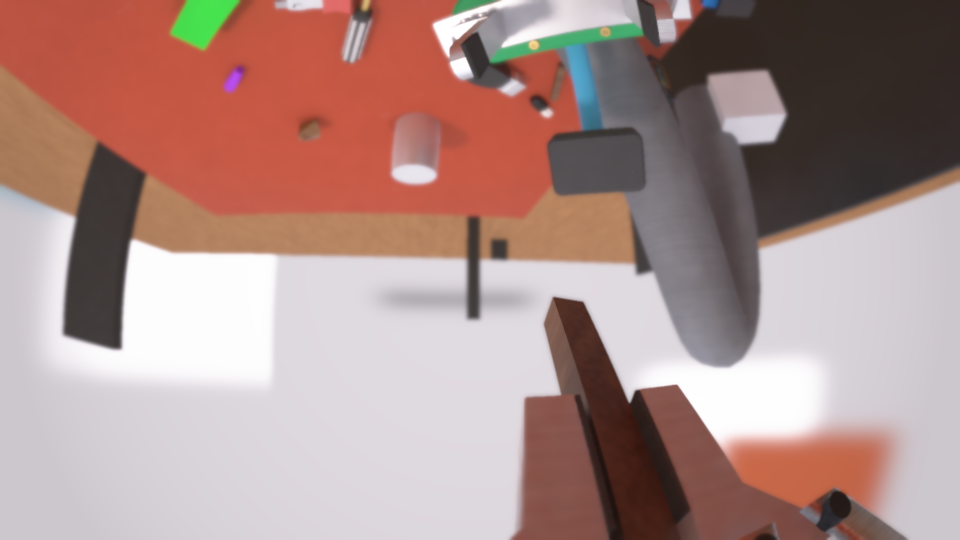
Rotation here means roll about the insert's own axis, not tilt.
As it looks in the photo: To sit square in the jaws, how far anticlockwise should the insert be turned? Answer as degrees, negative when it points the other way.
11
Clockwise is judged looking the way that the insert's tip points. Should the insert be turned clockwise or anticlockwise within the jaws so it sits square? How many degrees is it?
Anticlockwise, 11°
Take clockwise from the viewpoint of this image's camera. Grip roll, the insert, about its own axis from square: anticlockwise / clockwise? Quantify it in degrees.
Clockwise, 11°
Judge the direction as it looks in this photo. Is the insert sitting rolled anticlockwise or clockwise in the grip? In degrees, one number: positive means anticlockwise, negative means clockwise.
-11
